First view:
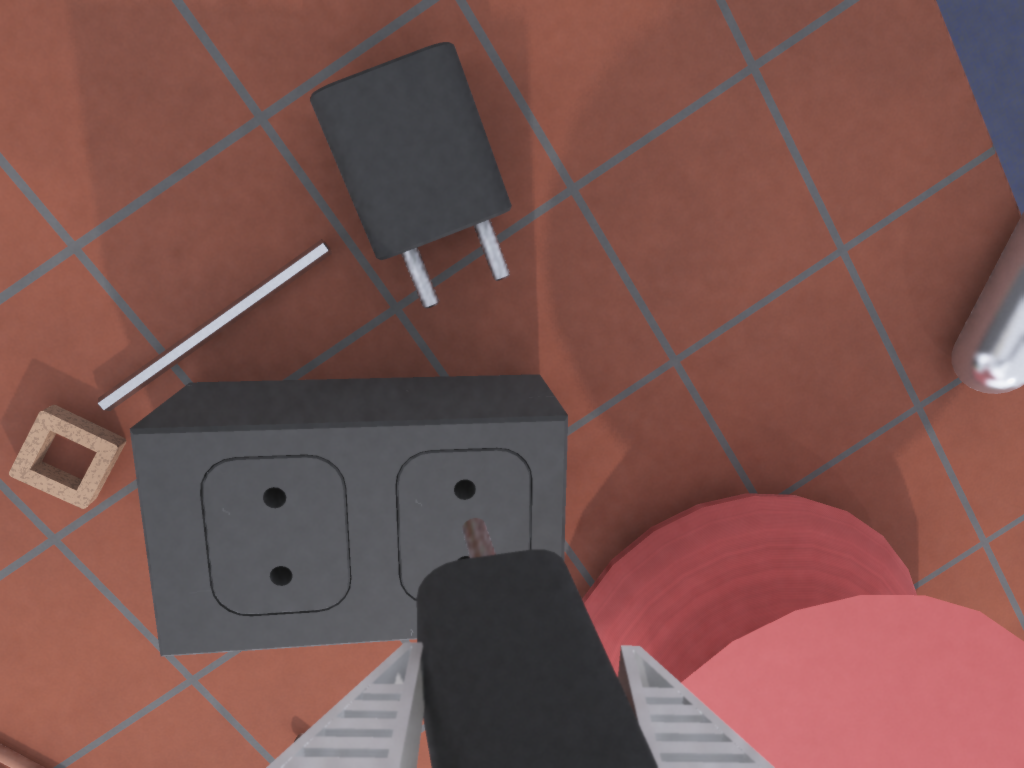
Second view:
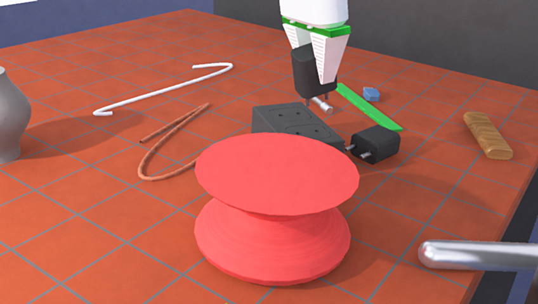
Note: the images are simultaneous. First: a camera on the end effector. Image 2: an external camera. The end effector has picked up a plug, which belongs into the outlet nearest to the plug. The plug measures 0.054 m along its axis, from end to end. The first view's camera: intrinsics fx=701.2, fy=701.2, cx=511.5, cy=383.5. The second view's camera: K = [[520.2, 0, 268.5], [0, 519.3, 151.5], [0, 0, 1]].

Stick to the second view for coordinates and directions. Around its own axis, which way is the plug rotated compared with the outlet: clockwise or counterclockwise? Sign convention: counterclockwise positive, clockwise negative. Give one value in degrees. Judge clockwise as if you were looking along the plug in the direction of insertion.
0

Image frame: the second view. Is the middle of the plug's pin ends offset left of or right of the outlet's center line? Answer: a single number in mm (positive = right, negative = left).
5.5

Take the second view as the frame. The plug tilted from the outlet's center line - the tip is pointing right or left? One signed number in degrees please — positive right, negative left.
9

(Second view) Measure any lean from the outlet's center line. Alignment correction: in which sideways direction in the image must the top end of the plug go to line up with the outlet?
Right

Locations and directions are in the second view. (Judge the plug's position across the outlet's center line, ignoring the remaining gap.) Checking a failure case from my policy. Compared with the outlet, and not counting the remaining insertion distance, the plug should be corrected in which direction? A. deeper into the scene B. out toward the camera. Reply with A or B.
B

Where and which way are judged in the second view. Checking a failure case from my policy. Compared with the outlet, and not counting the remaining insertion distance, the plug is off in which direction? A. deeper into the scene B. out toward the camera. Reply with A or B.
A

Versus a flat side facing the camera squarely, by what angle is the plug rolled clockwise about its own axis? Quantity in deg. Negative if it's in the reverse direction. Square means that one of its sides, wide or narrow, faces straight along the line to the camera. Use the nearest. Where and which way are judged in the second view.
-23

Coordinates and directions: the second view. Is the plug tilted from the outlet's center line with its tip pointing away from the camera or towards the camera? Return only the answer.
away

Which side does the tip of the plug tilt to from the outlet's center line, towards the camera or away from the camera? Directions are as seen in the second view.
away

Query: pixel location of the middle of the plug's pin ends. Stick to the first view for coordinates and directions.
(471, 565)

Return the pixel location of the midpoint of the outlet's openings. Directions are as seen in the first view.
(465, 528)

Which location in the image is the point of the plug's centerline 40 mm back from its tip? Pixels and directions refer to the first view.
(530, 765)

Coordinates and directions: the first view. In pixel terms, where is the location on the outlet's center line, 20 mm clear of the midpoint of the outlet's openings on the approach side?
(471, 572)

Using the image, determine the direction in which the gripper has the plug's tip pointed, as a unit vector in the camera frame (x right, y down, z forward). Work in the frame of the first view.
[-0.25, -0.48, 0.84]

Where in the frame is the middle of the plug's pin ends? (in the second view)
(317, 102)

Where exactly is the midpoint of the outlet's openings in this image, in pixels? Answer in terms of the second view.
(308, 132)

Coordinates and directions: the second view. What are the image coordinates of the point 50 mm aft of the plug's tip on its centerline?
(313, 53)

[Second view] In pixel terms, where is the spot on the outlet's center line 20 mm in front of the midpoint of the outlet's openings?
(310, 112)

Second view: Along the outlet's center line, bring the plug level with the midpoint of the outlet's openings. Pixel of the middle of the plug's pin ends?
(314, 131)

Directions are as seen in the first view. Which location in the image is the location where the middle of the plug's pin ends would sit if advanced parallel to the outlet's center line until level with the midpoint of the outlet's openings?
(463, 502)

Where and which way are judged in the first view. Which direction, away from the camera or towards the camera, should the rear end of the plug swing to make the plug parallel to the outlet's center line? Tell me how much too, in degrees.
towards, 16 degrees

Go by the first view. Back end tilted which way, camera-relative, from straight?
Away from the camera.
